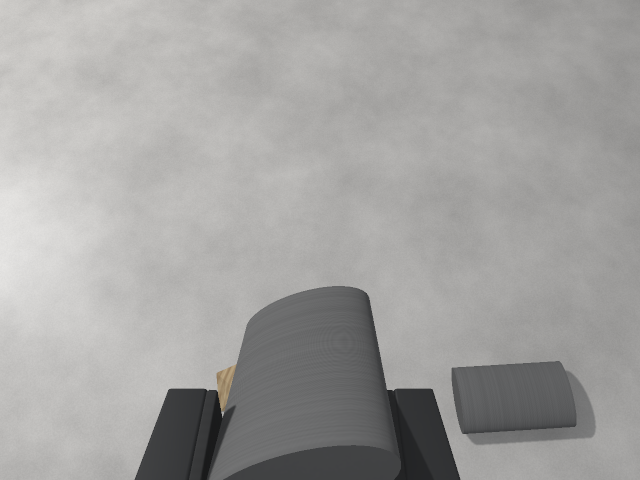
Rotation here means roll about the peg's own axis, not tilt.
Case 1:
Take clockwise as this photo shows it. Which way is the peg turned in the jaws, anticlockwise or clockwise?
anticlockwise
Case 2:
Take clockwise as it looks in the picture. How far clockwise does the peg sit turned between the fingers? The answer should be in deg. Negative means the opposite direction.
-18
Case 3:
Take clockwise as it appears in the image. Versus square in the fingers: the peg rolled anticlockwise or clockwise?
anticlockwise
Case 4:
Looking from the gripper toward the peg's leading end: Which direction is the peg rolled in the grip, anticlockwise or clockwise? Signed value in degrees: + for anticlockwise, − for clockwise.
18
